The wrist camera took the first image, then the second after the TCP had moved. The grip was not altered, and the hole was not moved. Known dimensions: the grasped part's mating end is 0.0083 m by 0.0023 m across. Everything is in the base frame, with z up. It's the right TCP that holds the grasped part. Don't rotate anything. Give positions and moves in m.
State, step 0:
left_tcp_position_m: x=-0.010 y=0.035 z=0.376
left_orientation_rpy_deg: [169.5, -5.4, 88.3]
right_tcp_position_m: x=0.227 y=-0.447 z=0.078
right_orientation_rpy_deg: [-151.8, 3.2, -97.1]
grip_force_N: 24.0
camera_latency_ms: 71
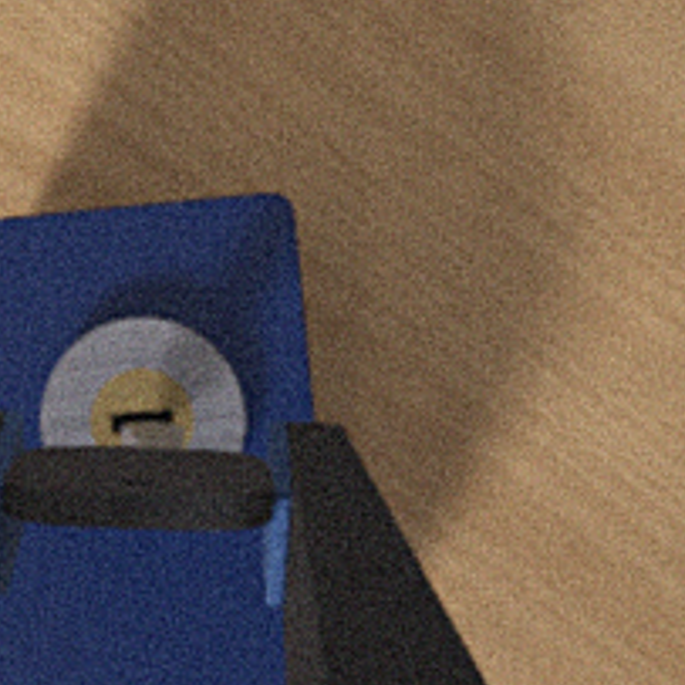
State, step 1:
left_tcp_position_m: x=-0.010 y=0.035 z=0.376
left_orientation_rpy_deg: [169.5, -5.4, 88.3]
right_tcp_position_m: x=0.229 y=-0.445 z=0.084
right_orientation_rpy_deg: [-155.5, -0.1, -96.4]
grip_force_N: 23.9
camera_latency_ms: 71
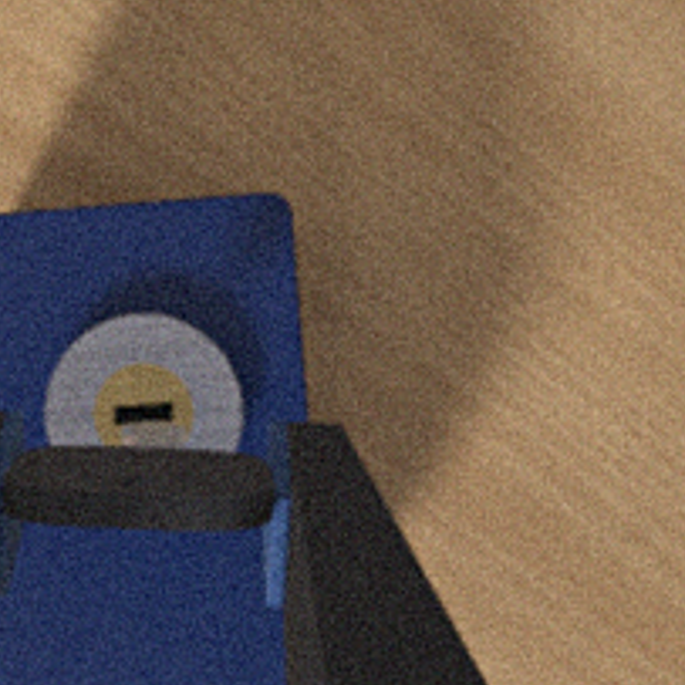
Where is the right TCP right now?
x=0.229 y=-0.445 z=0.084
